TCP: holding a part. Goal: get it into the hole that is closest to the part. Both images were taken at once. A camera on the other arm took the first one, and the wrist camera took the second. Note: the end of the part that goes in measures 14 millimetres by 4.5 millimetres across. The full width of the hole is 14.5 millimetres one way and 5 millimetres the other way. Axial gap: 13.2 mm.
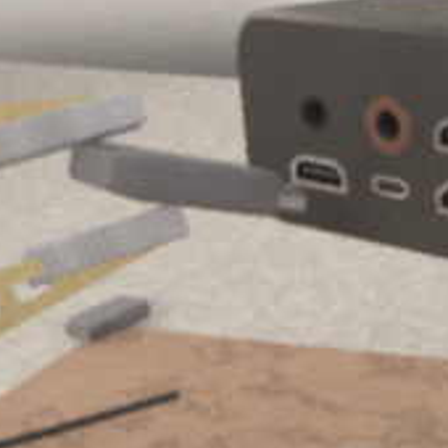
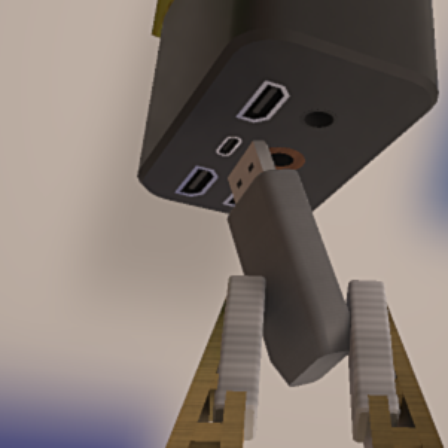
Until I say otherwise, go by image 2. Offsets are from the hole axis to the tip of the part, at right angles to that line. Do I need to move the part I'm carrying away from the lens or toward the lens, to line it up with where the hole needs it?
I need to move it toward the lens.

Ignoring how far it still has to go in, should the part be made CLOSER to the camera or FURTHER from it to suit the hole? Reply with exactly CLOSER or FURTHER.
CLOSER

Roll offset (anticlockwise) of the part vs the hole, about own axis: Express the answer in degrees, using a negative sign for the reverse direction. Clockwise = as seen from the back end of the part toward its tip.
-0.8

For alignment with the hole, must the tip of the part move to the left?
No

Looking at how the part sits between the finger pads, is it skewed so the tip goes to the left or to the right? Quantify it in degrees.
20.0° left
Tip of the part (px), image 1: [286, 194]
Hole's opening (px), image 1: [318, 173]
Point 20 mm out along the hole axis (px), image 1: [255, 192]
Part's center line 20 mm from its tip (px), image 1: [210, 183]
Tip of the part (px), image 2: [249, 158]
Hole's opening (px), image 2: [264, 103]
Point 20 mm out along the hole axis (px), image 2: [258, 183]
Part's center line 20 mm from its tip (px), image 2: [276, 240]
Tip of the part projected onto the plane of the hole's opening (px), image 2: [253, 107]
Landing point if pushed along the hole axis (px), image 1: [327, 181]

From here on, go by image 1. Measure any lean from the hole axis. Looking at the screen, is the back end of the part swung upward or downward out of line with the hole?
upward
